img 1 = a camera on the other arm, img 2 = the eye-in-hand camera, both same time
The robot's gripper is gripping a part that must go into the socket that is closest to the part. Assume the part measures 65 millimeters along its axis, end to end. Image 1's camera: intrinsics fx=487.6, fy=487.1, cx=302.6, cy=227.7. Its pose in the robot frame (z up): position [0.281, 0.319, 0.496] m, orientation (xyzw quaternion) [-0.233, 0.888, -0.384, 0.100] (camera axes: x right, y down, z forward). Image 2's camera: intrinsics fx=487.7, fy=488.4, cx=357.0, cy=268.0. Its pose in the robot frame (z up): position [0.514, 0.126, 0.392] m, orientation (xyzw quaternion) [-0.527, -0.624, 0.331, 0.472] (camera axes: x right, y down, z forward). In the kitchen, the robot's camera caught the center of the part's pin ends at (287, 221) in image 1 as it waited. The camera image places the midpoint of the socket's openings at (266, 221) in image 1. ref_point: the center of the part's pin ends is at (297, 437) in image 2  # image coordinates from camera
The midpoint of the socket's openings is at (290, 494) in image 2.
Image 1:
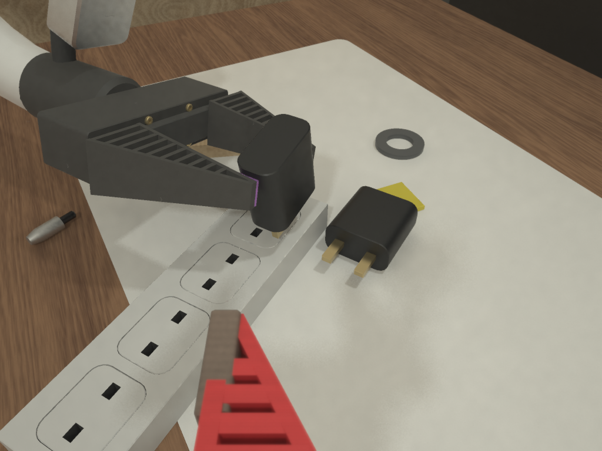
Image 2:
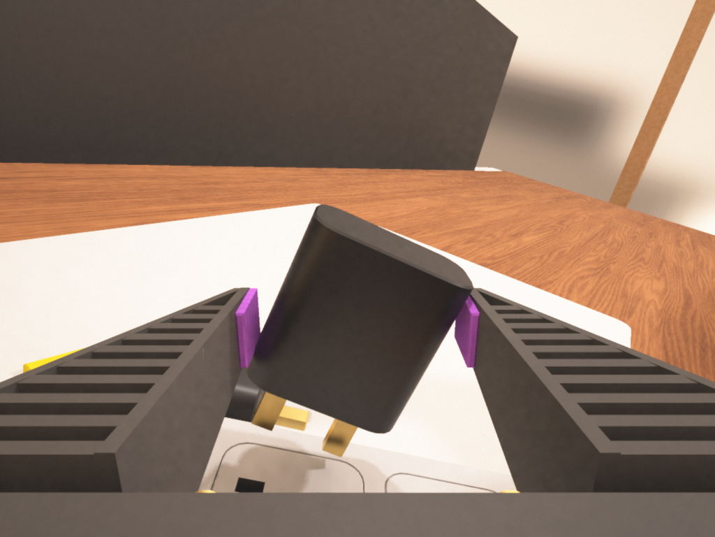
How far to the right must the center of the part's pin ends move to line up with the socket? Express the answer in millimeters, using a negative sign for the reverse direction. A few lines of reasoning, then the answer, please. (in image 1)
Tip at (287, 221), socket at (266, 221)
Gap along the axis ≈ 6.4 mm
Pushed straight in, it lands at (287, 228)
Its miss has a component of 21.1 px to the right
Scale that way ≈ 1.6 px/mm
Offset = 21.1 / 1.6 = 13.2 mm
Answer: -13.2
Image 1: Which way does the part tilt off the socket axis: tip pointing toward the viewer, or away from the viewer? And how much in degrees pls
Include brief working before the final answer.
Tip at (287, 221)
50 mm back along its center line: (277, 163)
If it were straight, that would be at (285, 152)
The difference has a component of 9.0 px toward the viewer
At about 1.09 px/mm, that's 9.0 / 1.09 = 8.3 mm
Its back end leans asin(8.3 / 50) = 10° that way, so its tip points away from the viewer
Answer: 10° away
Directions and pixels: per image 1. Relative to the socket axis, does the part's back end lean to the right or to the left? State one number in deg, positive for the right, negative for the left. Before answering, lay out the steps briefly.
Tip at (287, 221)
50 mm back along its center line: (277, 163)
If it were straight, that would be at (285, 152)
The difference has a component of 8.3 px to the left
At about 1.87 px/mm, that's 8.3 / 1.87 = 4.4 mm
Its back end leans asin(4.4 / 50) = 5° that way, so its tip points to the right
Answer: -5
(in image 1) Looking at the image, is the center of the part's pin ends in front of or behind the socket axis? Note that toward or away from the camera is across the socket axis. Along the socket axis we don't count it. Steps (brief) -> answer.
Image 1: tip at (287, 221), socket at (266, 221)
Image 2: tip at (297, 437), socket at (290, 494)
Let g be the gap along the axis, d the offset away from image 1's camera, and s the offset to the right in image 1
s ≈ 13.1 mm
In image 1 it looks -0.4 mm out along the axis: 0.74 g + 0.67 d - 0.02 s = -0.4
In image 2 it looks 15.1 mm out along the axis: 0.7 g - 0.43 d + 0.56 s = 15.1
Solving: g = 6.5 mm, d = -7.4 mm
Answer: In front
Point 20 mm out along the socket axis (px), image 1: (264, 197)
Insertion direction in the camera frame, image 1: [0.00, 0.73, 0.69]
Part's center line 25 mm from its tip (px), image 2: (331, 369)
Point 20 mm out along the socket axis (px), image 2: (305, 435)
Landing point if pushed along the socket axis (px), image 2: (292, 454)
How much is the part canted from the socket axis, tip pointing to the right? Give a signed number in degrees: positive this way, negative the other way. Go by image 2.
-11
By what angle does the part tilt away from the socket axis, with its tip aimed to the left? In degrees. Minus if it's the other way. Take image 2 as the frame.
11
